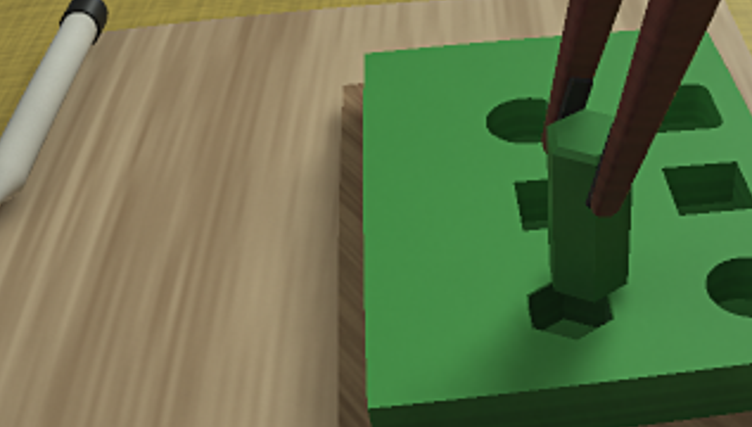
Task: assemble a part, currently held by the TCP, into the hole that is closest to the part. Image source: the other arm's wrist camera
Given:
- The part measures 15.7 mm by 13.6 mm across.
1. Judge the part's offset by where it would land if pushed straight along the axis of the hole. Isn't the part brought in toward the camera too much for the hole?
No

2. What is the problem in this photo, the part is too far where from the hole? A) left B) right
B

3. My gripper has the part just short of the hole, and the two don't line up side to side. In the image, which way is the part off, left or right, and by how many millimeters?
Right, 3.3 mm

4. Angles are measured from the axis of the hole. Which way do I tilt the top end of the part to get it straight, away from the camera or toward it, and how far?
Away from the camera, 2 degrees
